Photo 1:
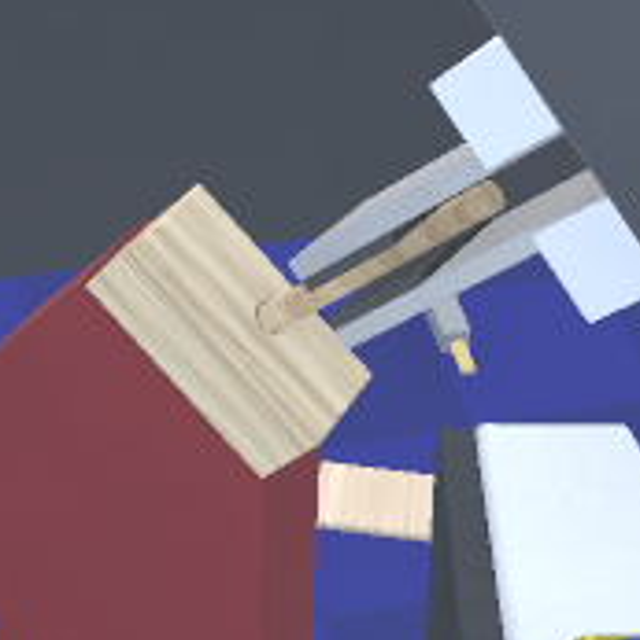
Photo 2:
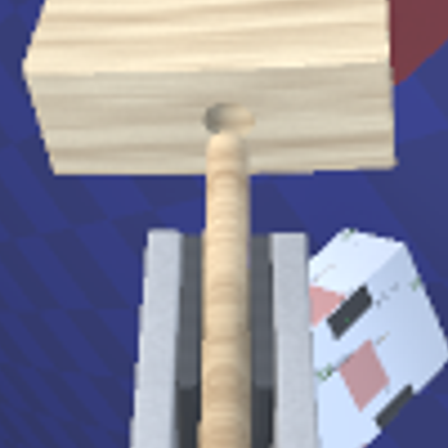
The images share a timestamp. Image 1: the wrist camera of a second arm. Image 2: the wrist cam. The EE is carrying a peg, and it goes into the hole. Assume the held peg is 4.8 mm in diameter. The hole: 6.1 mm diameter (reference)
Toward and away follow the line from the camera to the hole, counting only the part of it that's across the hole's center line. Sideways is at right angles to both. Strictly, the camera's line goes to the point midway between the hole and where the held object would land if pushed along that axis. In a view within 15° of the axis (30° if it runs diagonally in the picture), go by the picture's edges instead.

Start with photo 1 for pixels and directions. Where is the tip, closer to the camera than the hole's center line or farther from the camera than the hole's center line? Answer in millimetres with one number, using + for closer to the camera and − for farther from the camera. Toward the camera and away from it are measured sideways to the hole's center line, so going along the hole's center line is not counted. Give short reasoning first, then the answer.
Photo 1: tip at (270, 318), hole at (271, 317)
Photo 2: tip at (227, 146), hole at (229, 121)
Let g be the gap along the axis, d the offset away from photo 1's camera, and s the offset downward in photo 1
s ≈ 0.1 mm
In photo 1 it looks -0.2 mm out along the axis: 0.69 g + 0.72 d = -0.2
In photo 2 it looks 3.1 mm out along the axis: 0.7 g - 0.72 d - 0.02 s = 3.1
Solving: g = 2.1 mm, d = -2.3 mm
Answer: 2.3
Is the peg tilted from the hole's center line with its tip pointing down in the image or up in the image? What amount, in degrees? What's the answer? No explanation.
Up, 4 degrees
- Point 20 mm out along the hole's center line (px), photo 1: (345, 265)
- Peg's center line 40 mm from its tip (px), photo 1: (445, 222)
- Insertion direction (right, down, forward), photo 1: [-0.57, 0.48, 0.67]
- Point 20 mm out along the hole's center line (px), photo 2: (213, 248)
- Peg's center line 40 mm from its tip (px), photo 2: (225, 427)
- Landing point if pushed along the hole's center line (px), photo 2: (229, 134)
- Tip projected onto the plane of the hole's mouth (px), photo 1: (263, 323)
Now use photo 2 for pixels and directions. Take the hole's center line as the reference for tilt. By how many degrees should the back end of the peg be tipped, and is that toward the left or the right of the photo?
4°, toward the left.
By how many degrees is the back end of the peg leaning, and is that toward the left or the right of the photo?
4°, toward the right.
